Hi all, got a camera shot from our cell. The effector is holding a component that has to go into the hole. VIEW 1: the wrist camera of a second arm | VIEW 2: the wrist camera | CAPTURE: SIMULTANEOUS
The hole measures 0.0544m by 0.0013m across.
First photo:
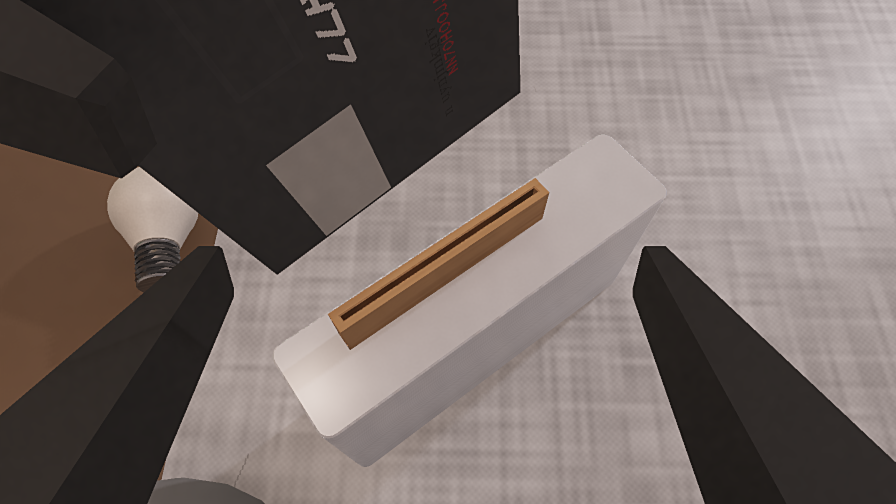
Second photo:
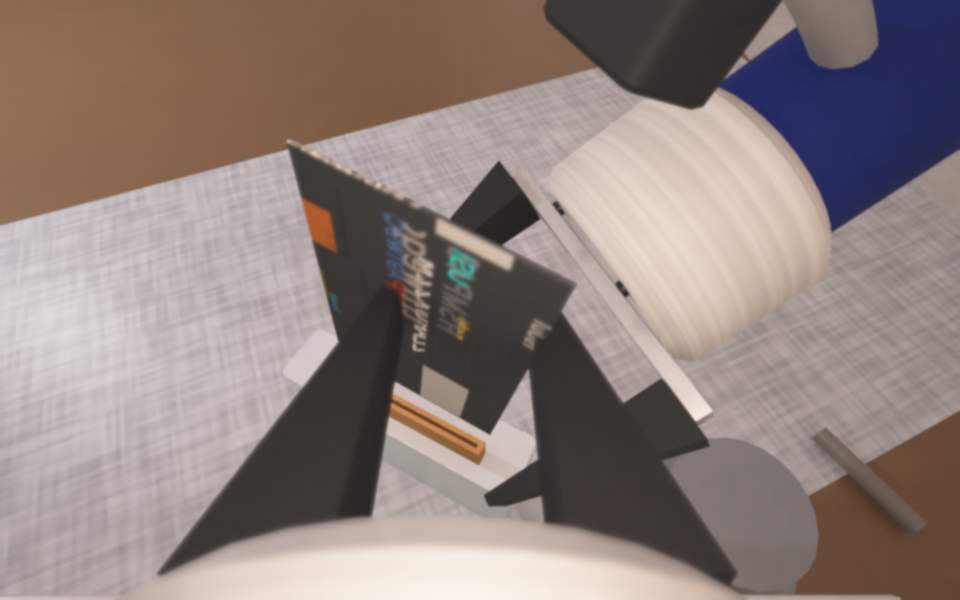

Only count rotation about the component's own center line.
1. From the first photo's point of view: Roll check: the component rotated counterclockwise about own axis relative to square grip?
no

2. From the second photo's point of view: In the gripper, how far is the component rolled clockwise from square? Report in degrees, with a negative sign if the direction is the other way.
28

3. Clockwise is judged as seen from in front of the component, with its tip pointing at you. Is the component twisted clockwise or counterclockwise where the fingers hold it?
counterclockwise

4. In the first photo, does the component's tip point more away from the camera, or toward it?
away

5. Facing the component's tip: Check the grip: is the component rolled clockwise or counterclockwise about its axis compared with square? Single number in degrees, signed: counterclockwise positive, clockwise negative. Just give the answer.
28
